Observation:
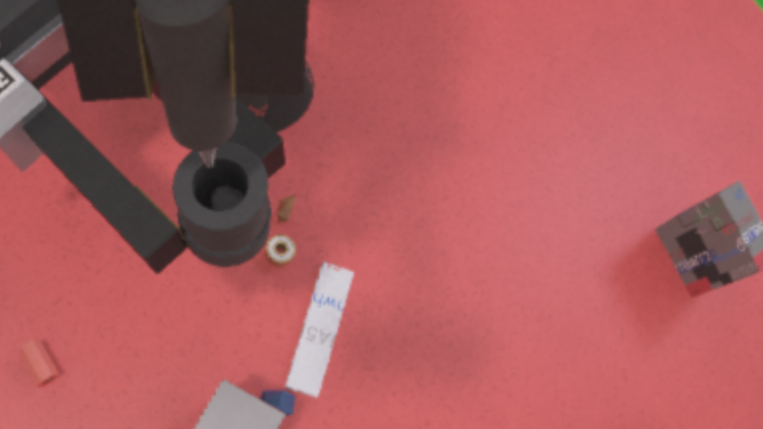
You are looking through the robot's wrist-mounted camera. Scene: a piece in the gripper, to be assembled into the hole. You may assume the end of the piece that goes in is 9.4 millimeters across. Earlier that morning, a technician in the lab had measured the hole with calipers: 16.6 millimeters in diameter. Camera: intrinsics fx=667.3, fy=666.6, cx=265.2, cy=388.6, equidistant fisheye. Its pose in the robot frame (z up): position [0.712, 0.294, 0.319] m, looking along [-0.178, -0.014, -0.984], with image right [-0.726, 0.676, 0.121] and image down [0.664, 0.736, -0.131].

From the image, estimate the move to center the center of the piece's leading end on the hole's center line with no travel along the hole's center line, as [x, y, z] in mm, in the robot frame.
[0.6, 4.6, 0.0]
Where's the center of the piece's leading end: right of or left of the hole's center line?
left
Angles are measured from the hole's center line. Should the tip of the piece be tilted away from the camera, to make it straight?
Yes
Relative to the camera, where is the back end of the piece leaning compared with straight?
Away from the camera
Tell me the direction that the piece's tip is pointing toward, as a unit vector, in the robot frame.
[-0.10, 0.05, -0.99]
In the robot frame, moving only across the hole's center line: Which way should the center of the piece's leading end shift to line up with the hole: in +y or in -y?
+y
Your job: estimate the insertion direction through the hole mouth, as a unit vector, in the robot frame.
[-0.14, 0.01, -0.99]
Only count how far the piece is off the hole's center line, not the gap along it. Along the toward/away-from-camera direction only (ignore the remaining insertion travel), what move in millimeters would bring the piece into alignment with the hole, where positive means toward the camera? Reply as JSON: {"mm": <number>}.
{"mm": 4.2}
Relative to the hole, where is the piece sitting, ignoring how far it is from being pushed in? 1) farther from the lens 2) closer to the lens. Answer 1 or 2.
1
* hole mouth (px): (220, 184)
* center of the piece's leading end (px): (209, 164)
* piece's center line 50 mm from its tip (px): (193, 68)
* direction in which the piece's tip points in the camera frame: [-0.01, 0.10, 0.99]
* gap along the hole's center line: 0.0065 m
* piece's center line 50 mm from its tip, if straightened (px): (194, 79)
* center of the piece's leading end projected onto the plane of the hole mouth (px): (211, 172)
